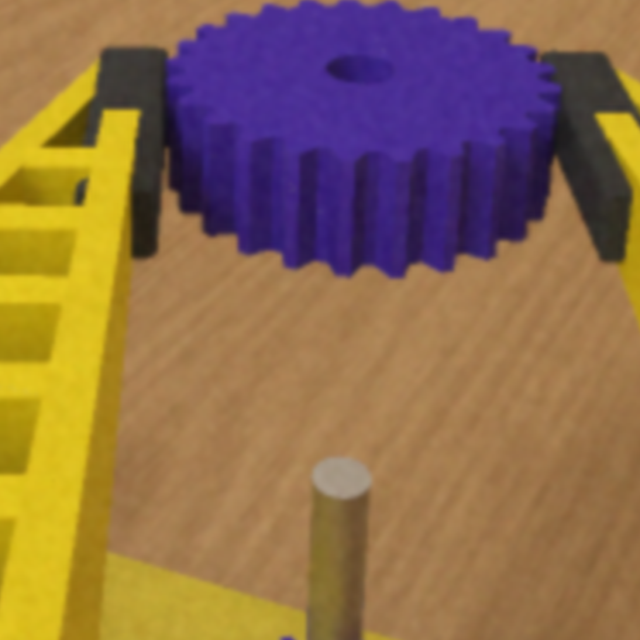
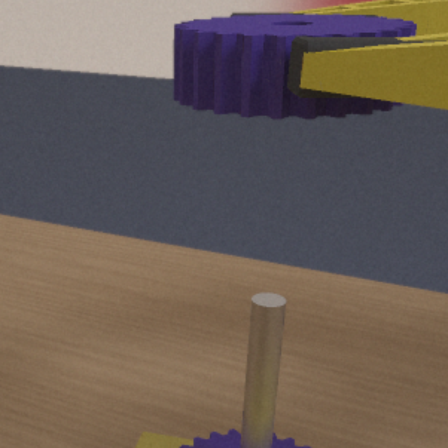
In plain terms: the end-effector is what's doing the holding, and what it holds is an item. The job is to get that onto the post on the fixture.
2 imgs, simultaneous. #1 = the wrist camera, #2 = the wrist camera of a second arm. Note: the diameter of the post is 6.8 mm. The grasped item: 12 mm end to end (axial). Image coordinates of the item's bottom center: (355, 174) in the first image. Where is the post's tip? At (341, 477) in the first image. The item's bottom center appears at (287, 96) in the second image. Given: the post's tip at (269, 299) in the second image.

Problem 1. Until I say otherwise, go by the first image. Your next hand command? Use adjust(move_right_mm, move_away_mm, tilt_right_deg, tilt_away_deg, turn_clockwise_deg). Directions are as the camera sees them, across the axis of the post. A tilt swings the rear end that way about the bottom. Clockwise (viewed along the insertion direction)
adjust(0.0, 0.0, 0, -1, 0)
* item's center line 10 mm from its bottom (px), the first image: (359, 88)
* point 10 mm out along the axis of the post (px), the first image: (344, 406)
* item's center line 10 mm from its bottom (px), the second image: (290, 36)
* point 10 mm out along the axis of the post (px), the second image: (273, 253)
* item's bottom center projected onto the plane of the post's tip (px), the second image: (268, 299)
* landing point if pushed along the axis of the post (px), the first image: (341, 476)
